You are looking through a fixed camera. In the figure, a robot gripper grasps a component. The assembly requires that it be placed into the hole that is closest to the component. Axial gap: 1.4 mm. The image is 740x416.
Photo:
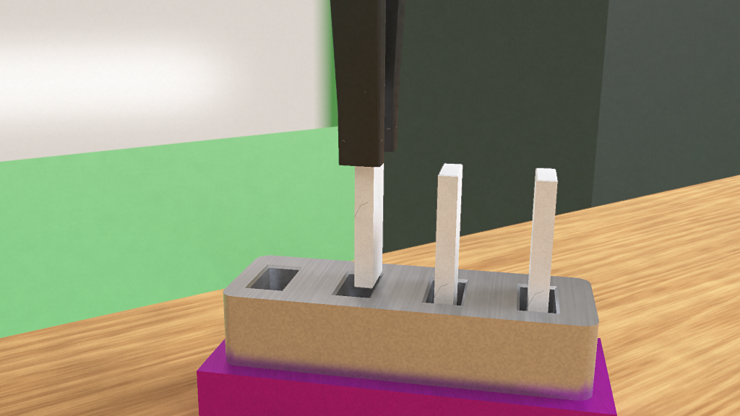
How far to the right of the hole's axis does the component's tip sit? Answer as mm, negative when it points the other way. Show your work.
Tip at (368, 279), hole at (358, 283)
Gap along the axis ≈ 1.4 mm
Pushed straight in, it lands at (368, 282)
Its miss has a component of 9.9 px to the right
Scale that way ≈ 2.38 px/mm
Offset = 9.9 / 2.38 = 4.2 mm
So: 4.2
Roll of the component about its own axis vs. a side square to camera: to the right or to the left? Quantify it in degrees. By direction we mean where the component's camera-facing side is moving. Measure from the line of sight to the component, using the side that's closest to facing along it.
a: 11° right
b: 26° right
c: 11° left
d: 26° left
c
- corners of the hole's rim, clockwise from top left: (349, 271), (380, 273), (368, 296), (334, 294)
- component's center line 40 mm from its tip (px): (369, 187)
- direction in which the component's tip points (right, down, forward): [-0.01, 0.97, 0.26]
